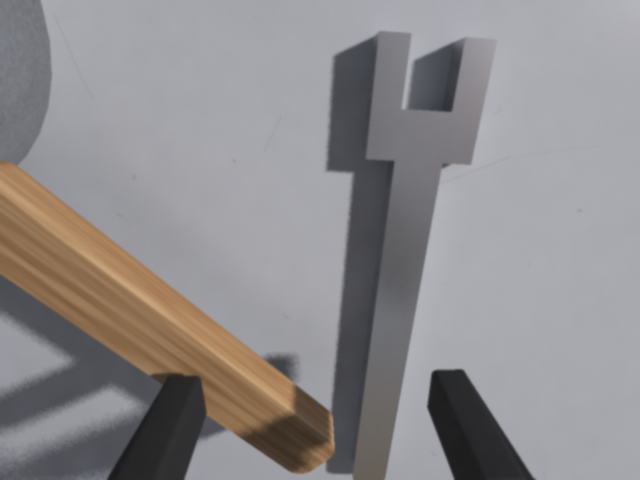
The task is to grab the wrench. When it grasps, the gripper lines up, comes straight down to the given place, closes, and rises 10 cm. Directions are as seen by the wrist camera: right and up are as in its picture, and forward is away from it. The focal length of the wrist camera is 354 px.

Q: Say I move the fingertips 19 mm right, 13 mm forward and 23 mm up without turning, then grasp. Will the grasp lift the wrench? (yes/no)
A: no

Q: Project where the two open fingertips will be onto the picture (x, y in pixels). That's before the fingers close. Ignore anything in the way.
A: (268, 314) and (468, 309)

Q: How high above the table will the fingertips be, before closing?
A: 22 mm
